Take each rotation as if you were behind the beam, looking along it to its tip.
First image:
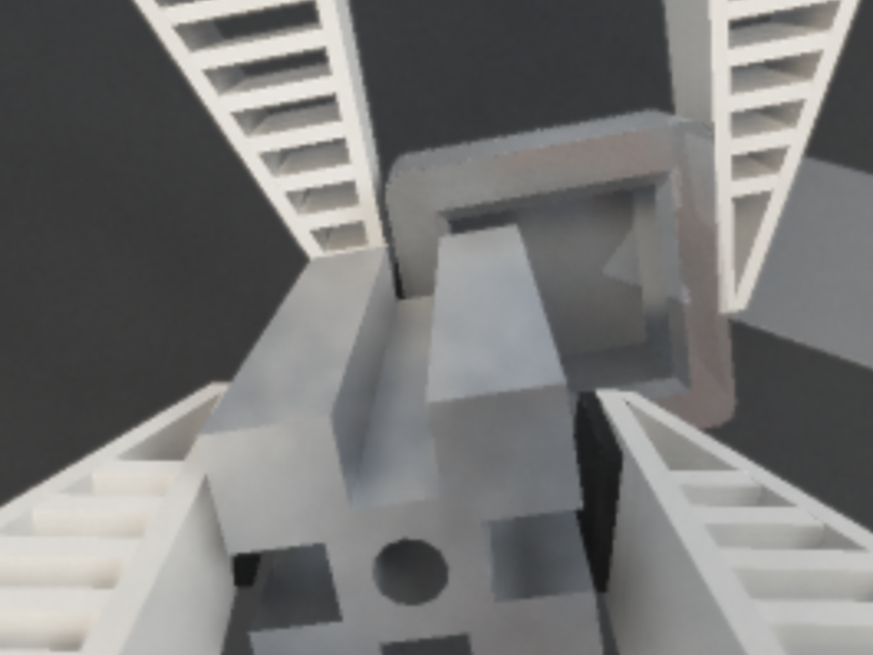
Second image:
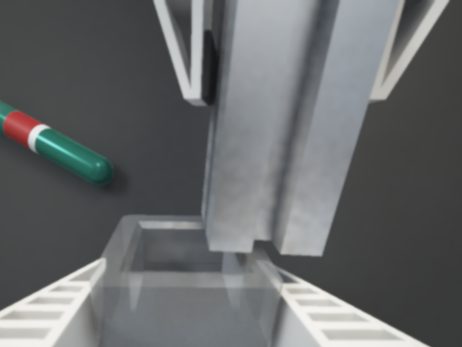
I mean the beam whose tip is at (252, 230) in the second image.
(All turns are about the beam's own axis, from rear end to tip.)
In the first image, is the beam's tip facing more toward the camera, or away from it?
Away

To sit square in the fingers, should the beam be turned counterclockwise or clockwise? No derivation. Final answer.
Clockwise
